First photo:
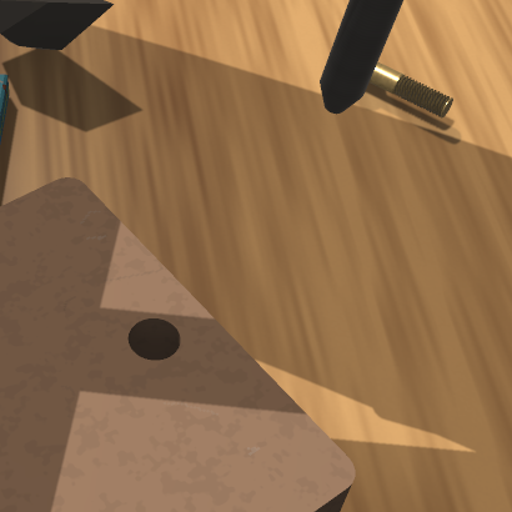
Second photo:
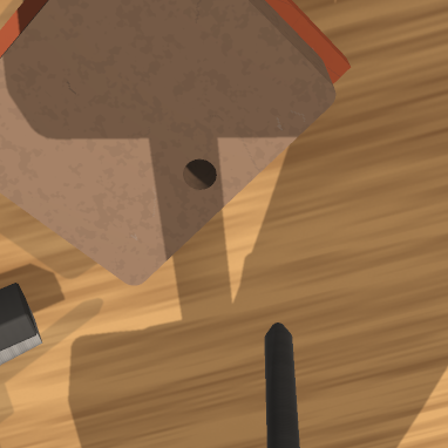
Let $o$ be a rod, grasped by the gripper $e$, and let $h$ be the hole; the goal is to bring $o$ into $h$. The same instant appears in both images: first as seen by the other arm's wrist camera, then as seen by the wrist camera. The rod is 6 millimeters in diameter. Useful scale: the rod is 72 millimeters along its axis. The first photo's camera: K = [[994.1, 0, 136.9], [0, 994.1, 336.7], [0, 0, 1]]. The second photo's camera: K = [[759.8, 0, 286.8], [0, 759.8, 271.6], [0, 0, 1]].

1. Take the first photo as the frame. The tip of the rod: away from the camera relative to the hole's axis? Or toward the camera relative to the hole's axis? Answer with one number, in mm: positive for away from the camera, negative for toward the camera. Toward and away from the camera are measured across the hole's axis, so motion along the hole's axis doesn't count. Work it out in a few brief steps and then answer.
The first photo: leading end at (334, 106), hole at (154, 338)
The second photo: leading end at (277, 327), hole at (199, 174)
Let g be the gap along the axis, d the offset away from the first photo's camera, and s the offset to the right in the first photo
s ≈ 19.5 mm
In the first photo it looks 32.4 mm out along the axis: 0.6 g + 0.8 d - 0.09 s = 32.4
In the second photo it looks 17.6 mm across the axis (right is positive): 1.0 d + 0.05 s = 17.6
Solving: g = 34.8 mm, d = 16.6 mm
Answer: 16.6

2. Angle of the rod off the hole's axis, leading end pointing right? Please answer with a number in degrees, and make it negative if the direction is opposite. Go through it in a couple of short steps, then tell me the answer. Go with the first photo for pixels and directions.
Leading end at (334, 106)
10 mm back along its center line: (357, 46)
If it were straight, that would be at (349, 43)
The difference has a component of 8.3 px right
At about 8.17 px/mm, that's 8.3 / 8.17 = 1.0 mm
Its tail end leans asin(1.0 / 10) = 6° that way, so its leading end points left
Answer: -6

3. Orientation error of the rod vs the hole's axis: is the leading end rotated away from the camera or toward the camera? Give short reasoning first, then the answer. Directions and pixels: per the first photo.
If it were straight, the rod would be seen about 51° from end-on
It's seen about 50° from end-on
Its tail end leans 51 - 50 = 1° toward the camera, so its leading end points away from the camera
Answer: Away
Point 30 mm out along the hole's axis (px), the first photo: (165, 199)
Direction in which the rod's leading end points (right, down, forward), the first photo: [-0.13, 0.55, 0.83]
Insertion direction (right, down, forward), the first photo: [-0.03, 0.60, 0.80]
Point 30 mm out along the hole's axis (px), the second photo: (197, 237)
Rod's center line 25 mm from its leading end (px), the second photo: (282, 416)
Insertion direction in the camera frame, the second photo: [-0.08, -0.53, 0.84]
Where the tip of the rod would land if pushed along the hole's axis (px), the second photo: (267, 245)
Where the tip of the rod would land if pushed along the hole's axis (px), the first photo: (292, 276)
